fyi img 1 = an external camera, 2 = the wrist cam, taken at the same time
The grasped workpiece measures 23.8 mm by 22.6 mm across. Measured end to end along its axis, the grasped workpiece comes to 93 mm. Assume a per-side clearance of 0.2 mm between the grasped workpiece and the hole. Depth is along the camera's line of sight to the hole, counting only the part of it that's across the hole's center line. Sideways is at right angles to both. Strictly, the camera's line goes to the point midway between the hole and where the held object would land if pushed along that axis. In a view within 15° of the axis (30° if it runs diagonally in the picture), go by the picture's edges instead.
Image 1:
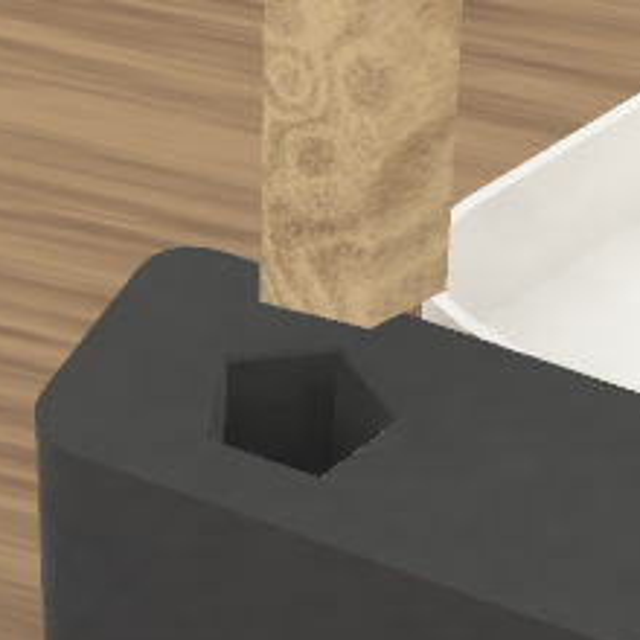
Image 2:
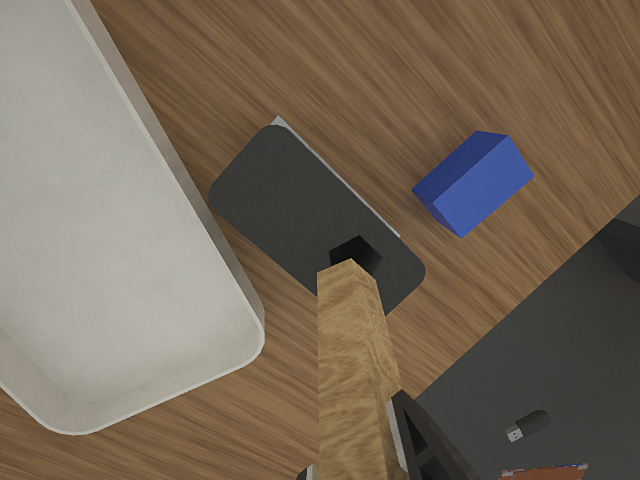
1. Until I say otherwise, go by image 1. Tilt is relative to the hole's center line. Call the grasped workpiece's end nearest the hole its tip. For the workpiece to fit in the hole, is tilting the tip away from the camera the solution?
Yes
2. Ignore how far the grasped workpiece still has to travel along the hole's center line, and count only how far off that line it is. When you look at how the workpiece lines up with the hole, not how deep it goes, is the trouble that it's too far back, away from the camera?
Yes
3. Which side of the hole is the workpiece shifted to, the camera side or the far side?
The far side, 5 mm.
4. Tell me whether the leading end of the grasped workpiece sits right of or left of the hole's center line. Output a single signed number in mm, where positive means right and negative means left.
5
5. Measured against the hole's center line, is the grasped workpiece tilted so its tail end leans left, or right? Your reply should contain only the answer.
Left
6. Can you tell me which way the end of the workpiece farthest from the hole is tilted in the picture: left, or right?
Left
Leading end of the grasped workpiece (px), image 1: [347, 281]
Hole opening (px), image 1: [298, 406]
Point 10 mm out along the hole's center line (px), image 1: [302, 347]
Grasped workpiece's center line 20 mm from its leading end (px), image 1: [352, 132]
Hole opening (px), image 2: [354, 262]
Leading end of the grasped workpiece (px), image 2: [344, 284]
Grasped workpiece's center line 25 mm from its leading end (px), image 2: [350, 327]
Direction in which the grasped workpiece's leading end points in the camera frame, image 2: [-0.01, -0.49, 0.87]
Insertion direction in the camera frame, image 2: [-0.07, -0.29, 0.95]
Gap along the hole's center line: 17 mm
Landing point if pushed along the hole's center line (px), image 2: [339, 268]
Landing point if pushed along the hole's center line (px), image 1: [340, 383]
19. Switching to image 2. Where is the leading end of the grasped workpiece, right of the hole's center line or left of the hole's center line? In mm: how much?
7 mm left
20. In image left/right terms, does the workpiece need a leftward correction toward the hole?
No
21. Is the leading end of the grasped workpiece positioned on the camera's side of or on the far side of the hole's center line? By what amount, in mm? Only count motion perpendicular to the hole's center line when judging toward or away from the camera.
0 mm
